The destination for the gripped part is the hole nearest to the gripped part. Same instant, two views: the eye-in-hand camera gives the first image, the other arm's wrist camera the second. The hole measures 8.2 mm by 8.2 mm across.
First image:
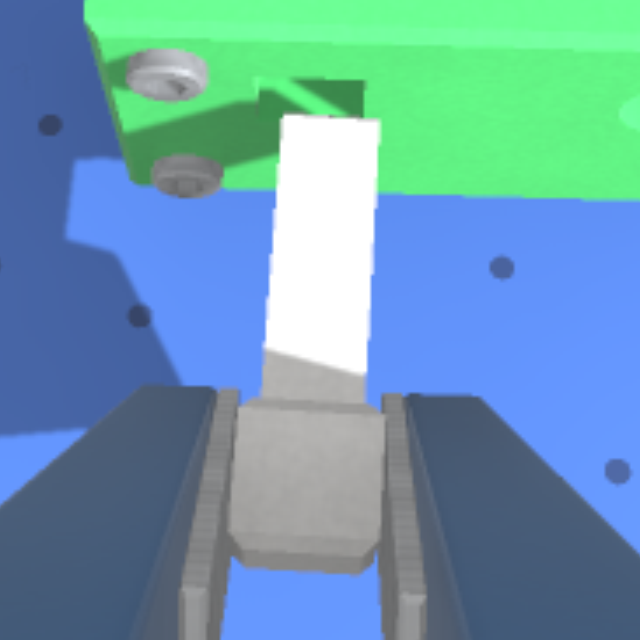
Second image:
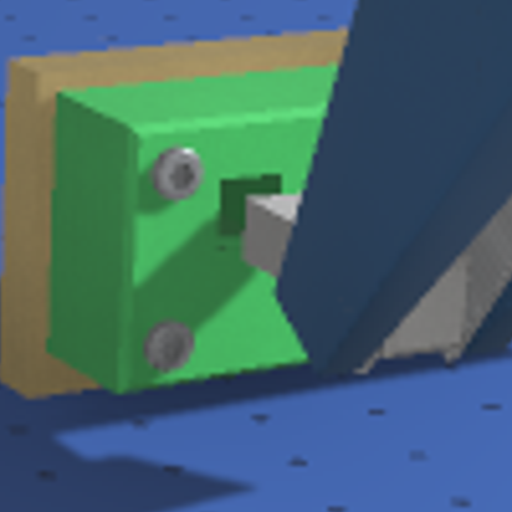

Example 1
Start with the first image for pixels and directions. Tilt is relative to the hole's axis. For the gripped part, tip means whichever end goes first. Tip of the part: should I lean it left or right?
Left.
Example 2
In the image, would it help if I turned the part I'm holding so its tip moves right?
No
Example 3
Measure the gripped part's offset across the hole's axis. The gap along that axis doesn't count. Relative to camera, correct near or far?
Near
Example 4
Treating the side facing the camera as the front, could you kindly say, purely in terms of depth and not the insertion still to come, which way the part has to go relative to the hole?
Toward the front
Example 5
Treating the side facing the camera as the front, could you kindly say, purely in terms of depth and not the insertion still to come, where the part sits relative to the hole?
Behind it
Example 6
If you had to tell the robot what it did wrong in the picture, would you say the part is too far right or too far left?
I'd say it's too far right.
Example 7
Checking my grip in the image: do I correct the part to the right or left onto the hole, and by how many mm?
Left, 1.7 mm
